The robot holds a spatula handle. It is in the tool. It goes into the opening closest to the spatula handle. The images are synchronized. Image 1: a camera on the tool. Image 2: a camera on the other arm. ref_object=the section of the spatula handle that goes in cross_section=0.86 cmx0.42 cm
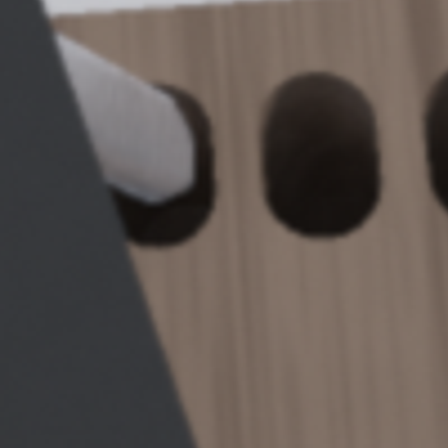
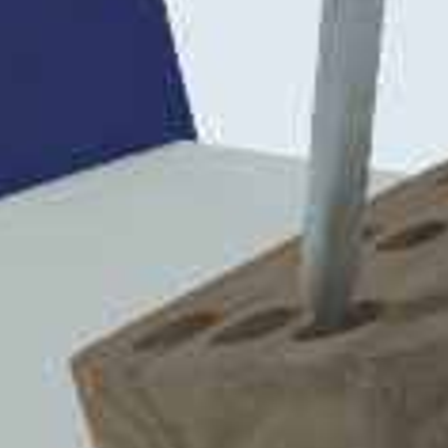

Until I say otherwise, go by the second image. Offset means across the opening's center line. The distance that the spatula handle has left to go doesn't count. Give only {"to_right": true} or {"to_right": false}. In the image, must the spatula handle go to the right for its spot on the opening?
{"to_right": true}
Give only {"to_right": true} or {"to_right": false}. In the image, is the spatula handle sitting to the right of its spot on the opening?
{"to_right": false}
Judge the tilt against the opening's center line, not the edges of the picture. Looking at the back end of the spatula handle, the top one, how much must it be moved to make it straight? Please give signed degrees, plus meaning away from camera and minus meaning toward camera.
+14°
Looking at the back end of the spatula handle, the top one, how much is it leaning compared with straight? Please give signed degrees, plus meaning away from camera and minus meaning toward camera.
-14°
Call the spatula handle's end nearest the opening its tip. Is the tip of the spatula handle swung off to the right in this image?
No.
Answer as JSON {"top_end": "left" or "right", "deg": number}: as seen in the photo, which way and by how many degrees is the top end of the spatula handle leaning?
{"top_end": "right", "deg": 17}
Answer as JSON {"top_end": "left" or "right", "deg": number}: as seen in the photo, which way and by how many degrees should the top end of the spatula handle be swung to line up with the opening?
{"top_end": "left", "deg": 17}
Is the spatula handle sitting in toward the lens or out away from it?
out
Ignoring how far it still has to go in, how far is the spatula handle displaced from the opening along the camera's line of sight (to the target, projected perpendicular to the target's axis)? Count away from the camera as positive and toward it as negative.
+1.1 mm
